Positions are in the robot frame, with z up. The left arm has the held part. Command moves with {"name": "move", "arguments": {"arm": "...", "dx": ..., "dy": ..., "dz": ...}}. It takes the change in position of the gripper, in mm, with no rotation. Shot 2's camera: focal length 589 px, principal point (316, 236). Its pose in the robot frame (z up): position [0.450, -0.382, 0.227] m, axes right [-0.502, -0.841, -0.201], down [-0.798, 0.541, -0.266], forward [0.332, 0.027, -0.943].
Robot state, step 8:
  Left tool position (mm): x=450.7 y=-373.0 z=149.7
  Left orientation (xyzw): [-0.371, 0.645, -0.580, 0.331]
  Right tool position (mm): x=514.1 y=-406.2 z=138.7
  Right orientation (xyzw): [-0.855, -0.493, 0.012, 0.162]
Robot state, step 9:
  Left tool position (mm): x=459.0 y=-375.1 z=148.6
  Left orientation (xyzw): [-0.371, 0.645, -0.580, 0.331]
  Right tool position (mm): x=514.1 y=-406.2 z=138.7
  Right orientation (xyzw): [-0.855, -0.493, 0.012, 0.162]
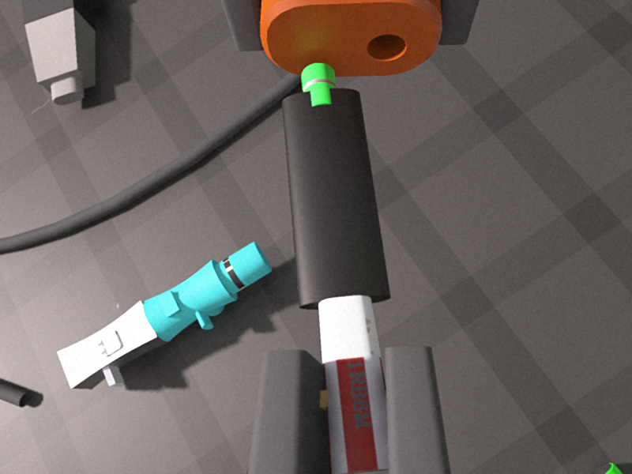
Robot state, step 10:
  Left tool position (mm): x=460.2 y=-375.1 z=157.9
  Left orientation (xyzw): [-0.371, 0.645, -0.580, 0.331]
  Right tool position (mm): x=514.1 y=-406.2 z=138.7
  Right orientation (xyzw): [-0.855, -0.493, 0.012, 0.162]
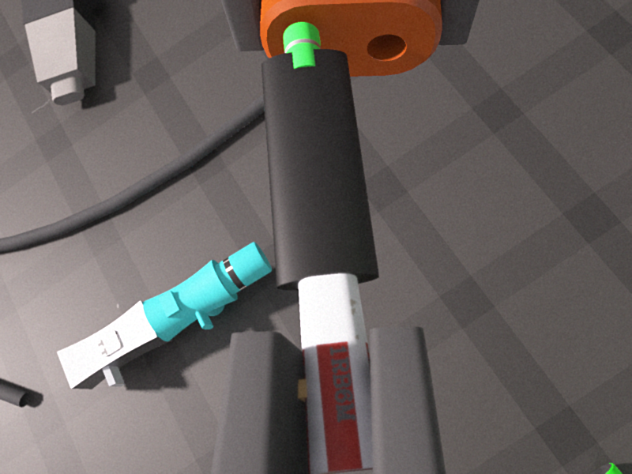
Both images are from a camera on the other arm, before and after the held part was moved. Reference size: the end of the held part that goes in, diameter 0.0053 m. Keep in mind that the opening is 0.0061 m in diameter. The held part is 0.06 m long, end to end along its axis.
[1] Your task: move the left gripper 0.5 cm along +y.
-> {"name": "move", "arguments": {"arm": "left", "dx": 0.0, "dy": 5.0, "dz": 0.0}}

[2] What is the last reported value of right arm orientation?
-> [-0.855, -0.493, 0.012, 0.162]
